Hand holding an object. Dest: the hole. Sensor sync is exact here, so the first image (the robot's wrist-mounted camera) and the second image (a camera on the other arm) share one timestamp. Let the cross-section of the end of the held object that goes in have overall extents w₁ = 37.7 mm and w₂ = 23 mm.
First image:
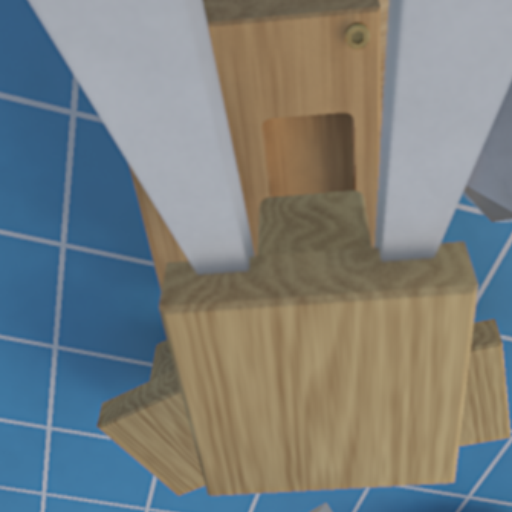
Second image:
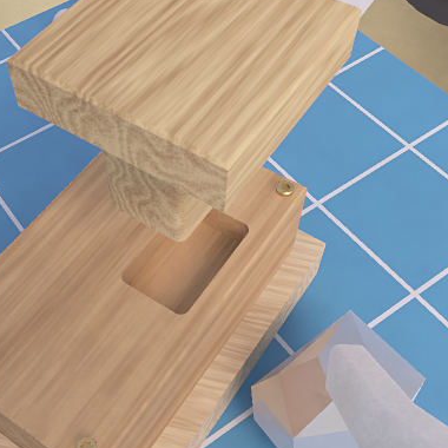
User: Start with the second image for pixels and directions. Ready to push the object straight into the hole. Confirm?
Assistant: Yes. It's lined up and straight, so push it straight in.
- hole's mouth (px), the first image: (311, 183)
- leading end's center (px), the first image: (316, 264)
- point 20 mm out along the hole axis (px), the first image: (314, 224)
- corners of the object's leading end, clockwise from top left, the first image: (258, 197), (364, 189), (366, 322), (274, 328)
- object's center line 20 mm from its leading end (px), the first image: (319, 320)
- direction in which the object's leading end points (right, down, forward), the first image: [0.00, -0.69, 0.73]
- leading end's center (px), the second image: (185, 175)
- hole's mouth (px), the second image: (186, 252)
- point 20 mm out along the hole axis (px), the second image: (186, 213)
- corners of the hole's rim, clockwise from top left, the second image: (188, 194), (252, 227), (183, 317), (117, 278)
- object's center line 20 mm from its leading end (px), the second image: (186, 119)
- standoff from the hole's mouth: 36.4 mm
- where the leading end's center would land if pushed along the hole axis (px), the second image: (185, 252)
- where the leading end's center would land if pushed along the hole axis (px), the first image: (311, 183)
